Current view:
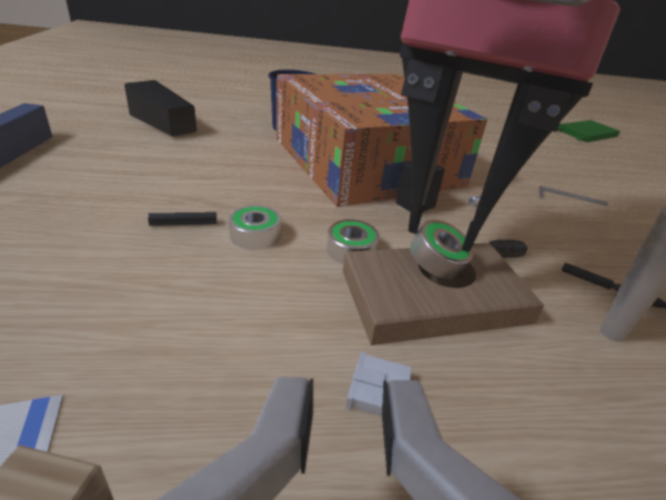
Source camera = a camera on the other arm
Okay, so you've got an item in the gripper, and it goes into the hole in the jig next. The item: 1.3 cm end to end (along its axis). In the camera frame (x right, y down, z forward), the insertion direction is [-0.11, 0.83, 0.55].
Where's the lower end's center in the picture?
(436,255)
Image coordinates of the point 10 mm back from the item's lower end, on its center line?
(445,244)
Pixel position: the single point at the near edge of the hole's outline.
(442,286)
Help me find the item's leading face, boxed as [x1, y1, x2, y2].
[410, 234, 461, 278]
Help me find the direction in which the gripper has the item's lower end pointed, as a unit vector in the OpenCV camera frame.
[-0.37, 0.68, 0.63]
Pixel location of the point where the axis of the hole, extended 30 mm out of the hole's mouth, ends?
(460,223)
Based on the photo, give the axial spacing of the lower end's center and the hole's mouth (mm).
5.5 mm
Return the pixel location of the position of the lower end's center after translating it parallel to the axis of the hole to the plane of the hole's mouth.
(434,263)
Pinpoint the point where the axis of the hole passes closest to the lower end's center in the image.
(449,261)
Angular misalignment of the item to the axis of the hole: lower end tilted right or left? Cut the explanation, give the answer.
Left
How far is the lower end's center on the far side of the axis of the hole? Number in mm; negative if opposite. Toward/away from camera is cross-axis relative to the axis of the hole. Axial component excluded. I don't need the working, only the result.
1.3
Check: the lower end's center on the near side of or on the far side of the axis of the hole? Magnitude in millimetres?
Far side, 1.3 mm
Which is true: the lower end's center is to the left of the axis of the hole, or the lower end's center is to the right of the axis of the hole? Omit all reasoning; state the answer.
Left
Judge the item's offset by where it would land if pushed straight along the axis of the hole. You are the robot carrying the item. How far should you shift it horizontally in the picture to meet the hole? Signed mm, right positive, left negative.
+7.7 mm
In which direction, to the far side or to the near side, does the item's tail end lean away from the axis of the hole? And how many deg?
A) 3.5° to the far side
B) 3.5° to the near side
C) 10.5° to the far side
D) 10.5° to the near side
B
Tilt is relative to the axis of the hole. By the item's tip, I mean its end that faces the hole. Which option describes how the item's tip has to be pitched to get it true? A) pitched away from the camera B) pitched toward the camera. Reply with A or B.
B
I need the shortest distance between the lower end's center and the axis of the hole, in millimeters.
7.8 mm
